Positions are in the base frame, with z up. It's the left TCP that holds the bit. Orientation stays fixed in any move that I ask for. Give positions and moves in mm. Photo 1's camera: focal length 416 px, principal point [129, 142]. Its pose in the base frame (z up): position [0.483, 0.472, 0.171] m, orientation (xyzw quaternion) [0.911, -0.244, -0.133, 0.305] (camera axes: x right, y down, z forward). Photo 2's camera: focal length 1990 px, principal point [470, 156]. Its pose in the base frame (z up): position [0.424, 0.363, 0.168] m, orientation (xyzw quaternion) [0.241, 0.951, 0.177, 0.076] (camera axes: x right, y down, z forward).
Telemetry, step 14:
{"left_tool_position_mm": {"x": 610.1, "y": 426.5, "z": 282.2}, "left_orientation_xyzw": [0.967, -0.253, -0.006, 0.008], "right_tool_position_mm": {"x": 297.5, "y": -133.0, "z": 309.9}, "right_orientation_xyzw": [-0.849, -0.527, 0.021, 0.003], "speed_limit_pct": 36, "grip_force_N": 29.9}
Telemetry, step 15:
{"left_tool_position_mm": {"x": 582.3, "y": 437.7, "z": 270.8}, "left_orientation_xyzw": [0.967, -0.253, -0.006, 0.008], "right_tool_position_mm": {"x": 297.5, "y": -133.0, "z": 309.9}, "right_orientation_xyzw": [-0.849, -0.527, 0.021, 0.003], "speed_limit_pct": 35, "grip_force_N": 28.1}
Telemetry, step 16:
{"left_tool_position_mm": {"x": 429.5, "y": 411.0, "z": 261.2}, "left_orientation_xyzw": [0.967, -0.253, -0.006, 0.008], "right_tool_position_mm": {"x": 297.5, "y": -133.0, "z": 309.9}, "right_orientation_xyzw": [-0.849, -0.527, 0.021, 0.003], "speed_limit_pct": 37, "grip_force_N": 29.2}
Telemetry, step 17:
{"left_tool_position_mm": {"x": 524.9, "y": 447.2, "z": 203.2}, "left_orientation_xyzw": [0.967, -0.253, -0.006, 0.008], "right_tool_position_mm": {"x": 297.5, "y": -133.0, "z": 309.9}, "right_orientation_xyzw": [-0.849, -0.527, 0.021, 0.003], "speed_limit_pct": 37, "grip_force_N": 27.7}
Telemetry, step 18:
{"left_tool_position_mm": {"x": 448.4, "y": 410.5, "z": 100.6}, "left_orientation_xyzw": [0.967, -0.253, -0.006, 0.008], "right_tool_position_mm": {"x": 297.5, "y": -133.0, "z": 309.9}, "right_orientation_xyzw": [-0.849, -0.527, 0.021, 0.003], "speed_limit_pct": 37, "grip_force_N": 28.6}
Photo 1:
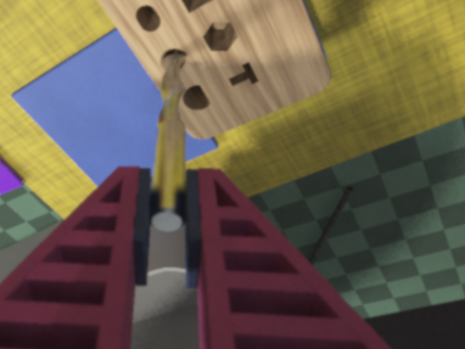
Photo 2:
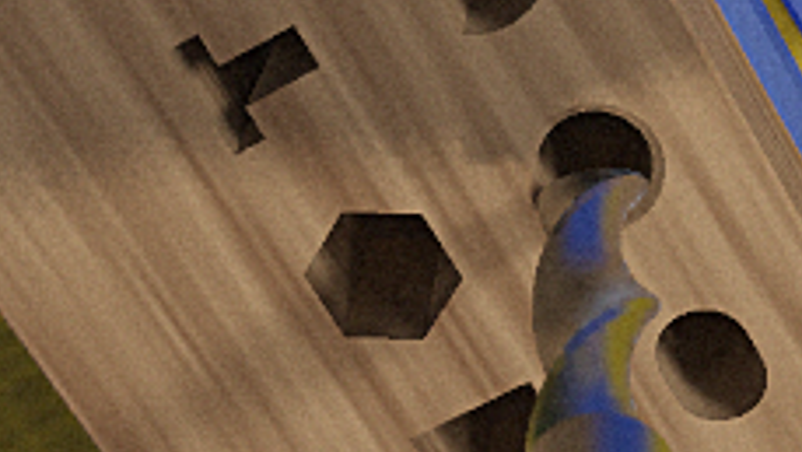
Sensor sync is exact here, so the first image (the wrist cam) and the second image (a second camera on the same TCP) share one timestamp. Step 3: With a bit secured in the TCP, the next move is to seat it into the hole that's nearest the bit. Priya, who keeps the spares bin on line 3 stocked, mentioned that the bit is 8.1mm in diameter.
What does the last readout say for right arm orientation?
[-0.849, -0.527, 0.021, 0.003]
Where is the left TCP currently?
{"x": 448.4, "y": 410.5, "z": 100.6}
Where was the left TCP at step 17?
{"x": 524.9, "y": 447.2, "z": 203.2}
